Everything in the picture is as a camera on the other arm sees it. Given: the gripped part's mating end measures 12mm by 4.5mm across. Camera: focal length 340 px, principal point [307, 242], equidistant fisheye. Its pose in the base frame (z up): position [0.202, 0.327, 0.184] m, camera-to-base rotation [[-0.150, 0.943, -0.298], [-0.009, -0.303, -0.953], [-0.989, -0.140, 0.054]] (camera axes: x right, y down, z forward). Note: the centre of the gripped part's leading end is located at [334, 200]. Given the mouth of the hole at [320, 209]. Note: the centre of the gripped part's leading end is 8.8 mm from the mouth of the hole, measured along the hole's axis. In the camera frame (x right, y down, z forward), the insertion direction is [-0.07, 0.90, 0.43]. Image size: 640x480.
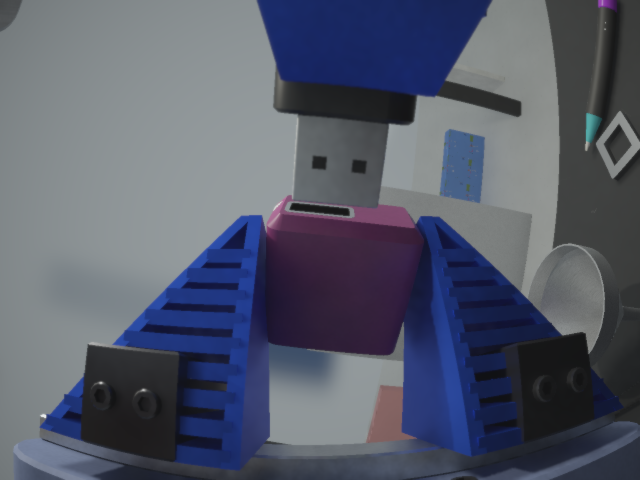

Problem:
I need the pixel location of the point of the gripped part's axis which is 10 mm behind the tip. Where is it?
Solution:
[341, 130]

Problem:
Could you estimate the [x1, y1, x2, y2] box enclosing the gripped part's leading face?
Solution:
[291, 192, 377, 209]

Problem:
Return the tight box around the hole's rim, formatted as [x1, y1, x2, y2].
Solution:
[288, 202, 350, 216]

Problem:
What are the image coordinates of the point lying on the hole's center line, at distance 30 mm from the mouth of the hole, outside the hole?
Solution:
[333, 62]

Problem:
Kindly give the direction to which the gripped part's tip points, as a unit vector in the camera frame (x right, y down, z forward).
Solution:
[-0.07, 0.90, 0.42]

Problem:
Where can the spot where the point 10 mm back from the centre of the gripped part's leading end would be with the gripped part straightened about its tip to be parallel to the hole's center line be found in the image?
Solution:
[341, 130]

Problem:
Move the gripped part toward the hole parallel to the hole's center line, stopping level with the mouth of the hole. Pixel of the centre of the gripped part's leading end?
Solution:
[328, 254]

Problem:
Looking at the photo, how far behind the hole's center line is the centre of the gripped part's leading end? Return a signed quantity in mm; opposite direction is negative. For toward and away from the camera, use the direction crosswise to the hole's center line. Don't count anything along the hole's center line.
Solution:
-20

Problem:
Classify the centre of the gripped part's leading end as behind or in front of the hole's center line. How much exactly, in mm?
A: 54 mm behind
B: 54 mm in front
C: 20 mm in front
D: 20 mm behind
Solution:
C

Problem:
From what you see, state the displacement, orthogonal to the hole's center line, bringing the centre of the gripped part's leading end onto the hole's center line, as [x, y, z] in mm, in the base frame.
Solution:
[-13.6, -14.8, 2.8]

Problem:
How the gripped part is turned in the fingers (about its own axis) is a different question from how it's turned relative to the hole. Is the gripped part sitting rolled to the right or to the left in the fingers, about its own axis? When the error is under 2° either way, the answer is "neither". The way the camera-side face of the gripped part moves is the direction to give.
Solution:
neither

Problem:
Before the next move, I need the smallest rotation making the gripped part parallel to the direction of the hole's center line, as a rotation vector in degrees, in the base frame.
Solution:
[0, 0, 0]

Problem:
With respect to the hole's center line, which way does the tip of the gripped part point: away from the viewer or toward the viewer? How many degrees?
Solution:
0°

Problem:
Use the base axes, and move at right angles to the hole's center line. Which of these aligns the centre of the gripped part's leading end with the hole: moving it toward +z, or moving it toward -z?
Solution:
+z

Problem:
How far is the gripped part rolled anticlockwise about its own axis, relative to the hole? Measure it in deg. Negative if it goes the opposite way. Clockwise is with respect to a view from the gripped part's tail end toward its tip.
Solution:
2

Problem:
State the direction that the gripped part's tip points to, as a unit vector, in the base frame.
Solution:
[0.74, -0.67, -0.03]
